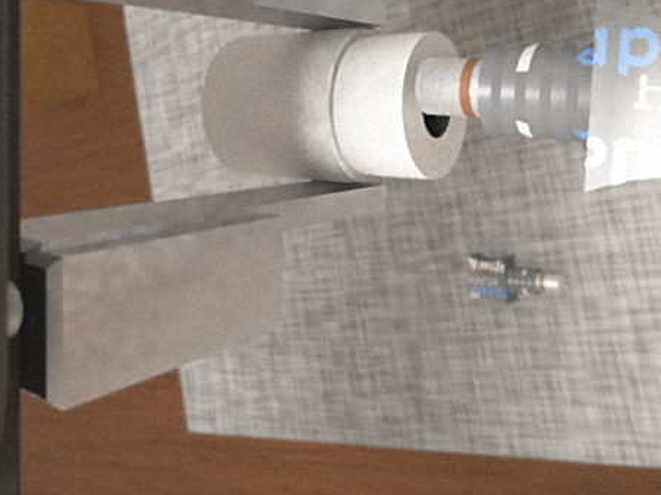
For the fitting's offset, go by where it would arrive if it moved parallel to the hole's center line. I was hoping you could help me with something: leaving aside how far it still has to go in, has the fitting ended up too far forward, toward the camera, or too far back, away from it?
forward

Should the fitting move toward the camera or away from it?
away

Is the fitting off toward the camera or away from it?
toward

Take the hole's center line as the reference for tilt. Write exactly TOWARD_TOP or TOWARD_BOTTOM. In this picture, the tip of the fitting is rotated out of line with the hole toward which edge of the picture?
TOWARD_TOP

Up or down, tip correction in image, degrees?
Down 4°

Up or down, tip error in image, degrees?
Up 4°

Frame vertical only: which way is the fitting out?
Toward the top
